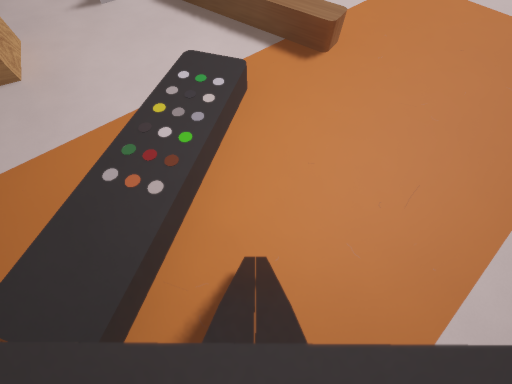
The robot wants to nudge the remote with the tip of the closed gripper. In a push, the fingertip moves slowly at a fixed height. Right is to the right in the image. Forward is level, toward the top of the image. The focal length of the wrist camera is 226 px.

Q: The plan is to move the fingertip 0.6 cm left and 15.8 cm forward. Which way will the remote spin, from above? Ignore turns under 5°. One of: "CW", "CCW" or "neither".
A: neither

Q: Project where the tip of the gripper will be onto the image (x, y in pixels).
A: (247, 54)

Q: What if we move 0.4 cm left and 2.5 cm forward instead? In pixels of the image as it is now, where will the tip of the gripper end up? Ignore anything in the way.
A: (247, 209)

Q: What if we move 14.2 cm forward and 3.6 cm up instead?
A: (255, 9)

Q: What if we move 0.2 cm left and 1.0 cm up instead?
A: (251, 256)

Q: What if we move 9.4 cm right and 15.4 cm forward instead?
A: (377, 57)

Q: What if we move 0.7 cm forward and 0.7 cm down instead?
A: (255, 250)
